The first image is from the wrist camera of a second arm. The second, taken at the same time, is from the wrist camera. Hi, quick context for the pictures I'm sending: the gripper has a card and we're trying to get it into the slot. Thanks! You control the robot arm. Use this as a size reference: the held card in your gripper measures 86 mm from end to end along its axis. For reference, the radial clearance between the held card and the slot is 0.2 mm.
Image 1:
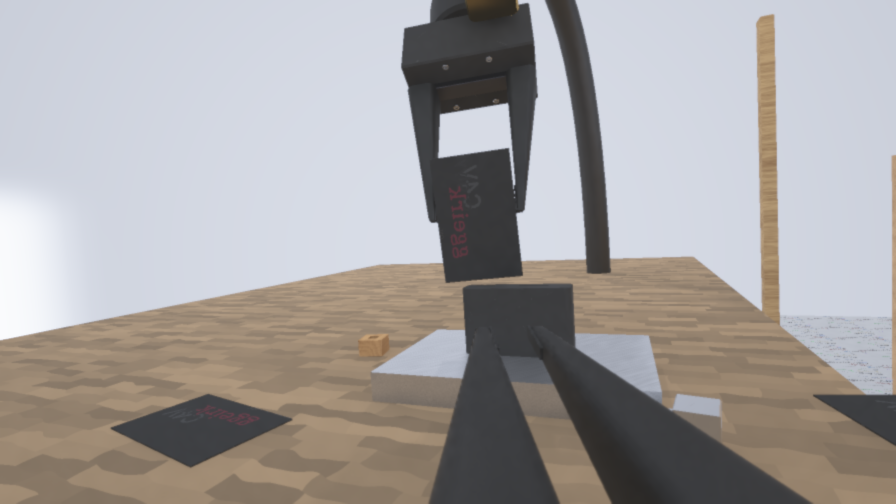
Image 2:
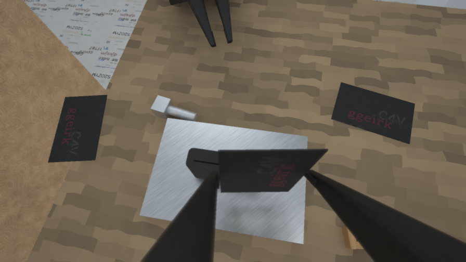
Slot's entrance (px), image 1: (517, 285)
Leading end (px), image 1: (483, 279)
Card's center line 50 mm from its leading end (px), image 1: (475, 207)
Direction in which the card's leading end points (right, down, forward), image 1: [0.13, 0.98, 0.12]
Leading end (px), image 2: (254, 191)
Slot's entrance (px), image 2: (224, 165)
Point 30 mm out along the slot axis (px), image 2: (222, 154)
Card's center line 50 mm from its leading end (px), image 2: (263, 172)
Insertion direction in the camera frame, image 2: [0.04, 0.40, 0.92]
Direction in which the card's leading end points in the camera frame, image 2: [-0.01, 0.46, 0.89]
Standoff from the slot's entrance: 1.6 mm
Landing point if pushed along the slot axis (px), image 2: (254, 192)
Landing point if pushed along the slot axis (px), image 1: (483, 281)

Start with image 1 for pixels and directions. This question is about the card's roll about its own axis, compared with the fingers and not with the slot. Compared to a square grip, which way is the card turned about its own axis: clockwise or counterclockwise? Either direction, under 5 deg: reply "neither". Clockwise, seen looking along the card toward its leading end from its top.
neither

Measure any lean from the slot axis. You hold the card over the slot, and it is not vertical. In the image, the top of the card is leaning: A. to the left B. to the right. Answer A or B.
A

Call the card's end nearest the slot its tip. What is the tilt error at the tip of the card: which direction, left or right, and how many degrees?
Right, 3°

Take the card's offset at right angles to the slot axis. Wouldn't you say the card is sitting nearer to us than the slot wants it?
No

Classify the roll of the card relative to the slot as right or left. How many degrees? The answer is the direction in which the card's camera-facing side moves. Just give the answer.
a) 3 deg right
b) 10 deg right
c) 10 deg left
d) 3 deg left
b

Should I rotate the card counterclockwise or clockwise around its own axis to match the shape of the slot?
Clockwise

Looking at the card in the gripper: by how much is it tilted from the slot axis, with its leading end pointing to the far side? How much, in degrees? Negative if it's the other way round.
4

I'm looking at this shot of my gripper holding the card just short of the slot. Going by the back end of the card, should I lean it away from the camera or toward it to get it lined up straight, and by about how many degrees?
Away from the camera, 4°

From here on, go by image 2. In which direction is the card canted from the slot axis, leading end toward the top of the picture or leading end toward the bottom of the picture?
Down

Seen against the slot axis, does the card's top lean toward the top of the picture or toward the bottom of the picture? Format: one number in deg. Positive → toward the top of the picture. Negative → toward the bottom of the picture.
4
